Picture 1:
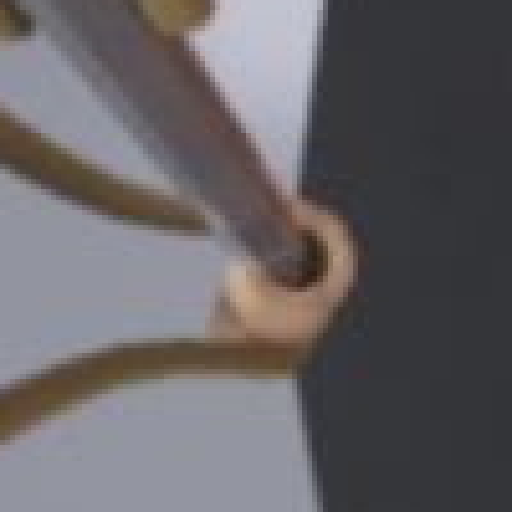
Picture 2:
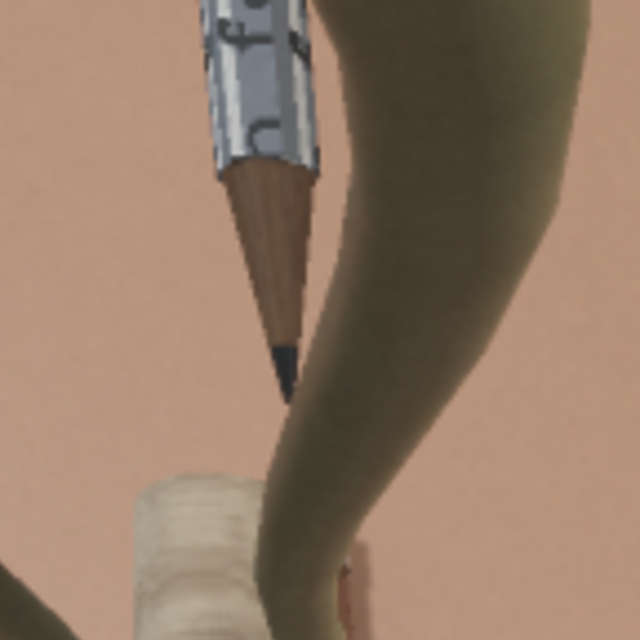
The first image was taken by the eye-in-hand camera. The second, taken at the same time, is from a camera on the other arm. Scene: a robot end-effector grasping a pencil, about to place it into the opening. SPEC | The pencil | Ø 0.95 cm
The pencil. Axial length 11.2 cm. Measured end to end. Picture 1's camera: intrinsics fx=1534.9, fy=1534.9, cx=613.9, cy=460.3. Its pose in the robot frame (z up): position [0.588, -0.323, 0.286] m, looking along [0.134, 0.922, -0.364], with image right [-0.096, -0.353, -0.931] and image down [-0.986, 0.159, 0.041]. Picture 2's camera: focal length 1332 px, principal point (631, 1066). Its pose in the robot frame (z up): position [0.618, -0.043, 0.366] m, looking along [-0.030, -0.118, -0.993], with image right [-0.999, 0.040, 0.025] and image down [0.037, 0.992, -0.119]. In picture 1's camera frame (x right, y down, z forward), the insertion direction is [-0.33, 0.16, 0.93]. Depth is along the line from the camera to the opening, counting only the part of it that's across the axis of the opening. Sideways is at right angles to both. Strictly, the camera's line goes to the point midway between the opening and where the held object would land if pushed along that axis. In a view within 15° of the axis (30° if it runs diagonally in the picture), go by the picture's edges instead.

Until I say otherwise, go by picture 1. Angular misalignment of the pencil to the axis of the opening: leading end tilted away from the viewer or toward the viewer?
Away

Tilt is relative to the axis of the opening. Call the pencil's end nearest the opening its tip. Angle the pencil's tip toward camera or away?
toward

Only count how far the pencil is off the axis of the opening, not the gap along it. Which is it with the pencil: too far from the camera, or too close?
Too close to the camera, 6 mm.

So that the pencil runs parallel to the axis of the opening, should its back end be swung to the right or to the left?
Right

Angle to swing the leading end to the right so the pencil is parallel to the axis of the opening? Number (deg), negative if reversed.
-17
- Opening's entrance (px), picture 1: (297, 256)
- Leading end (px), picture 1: (298, 281)
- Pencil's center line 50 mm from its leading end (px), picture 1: (206, 154)
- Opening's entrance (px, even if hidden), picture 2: (226, 517)
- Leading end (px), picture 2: (289, 403)
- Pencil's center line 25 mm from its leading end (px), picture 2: (261, 98)
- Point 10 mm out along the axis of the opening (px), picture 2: (225, 416)
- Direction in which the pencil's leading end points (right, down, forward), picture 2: [0.04, 0.97, 0.23]
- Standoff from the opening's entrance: 10 mm
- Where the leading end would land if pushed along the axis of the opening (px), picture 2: (290, 506)
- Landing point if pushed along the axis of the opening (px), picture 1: (288, 300)
